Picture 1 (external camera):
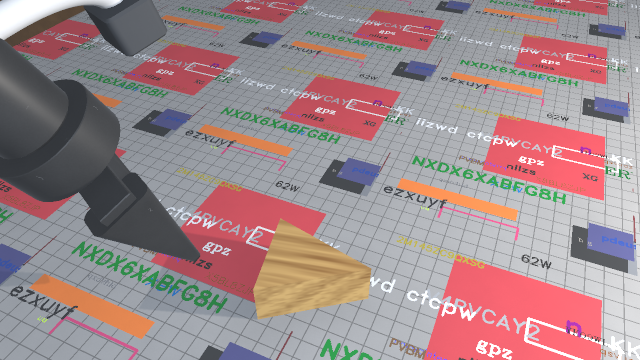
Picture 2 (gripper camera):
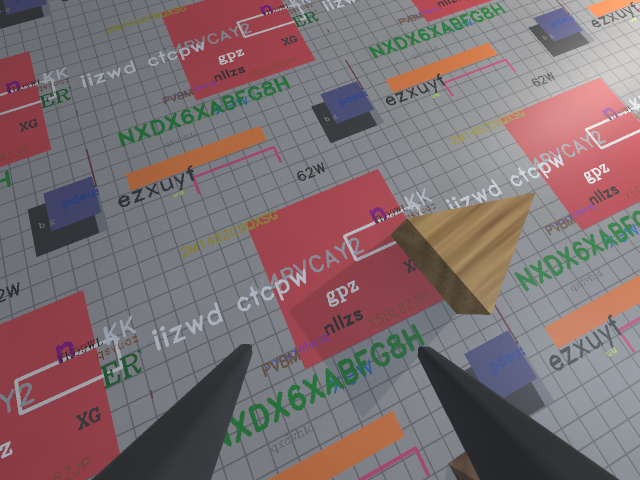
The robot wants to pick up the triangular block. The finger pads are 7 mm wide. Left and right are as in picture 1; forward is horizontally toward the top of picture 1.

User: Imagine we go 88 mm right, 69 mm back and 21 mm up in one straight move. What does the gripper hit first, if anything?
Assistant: Nothing
